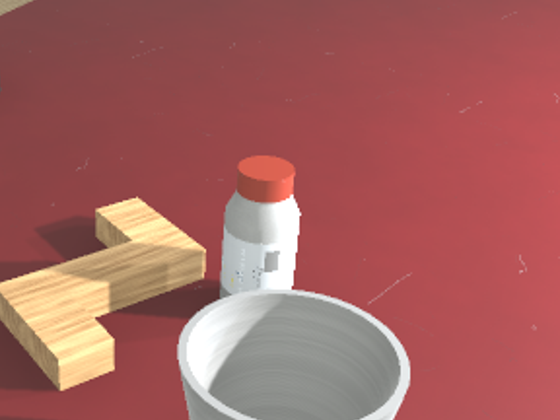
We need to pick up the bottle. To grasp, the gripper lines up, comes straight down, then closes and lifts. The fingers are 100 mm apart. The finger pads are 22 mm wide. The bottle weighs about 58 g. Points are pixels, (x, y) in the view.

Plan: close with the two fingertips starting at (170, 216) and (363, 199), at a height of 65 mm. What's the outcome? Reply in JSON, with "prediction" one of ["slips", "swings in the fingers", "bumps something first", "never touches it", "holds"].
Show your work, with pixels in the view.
Way in: clear.
The fingers overlap it by 18 mm from their tips.
Width at the pads: 29 mm
Once gripped, the pads press on it about 25° from head-on.
Weight: about 58 g
Center of mass: (259, 245), 7 mm horizontally from the middle of where it's gripped
The pads can hold that.
Answer: {"prediction": "holds"}
